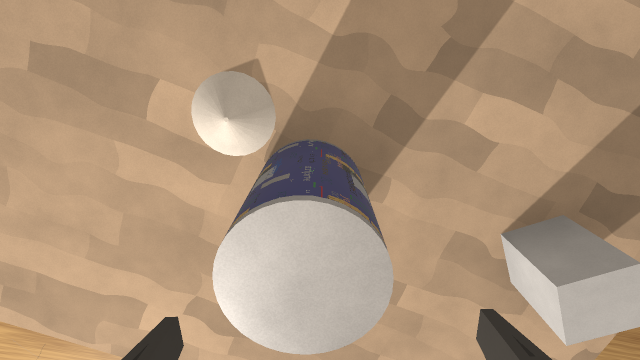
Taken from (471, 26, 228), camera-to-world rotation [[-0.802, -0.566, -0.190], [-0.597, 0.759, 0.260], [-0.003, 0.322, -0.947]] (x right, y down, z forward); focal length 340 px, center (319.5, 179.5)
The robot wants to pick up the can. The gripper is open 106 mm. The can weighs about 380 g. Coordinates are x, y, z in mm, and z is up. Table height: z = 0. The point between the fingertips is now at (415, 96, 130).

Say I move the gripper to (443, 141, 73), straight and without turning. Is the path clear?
No

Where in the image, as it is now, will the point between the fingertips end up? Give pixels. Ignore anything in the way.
(234, 278)

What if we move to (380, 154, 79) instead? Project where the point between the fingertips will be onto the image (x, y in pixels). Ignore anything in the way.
(314, 357)

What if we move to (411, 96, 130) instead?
(338, 333)
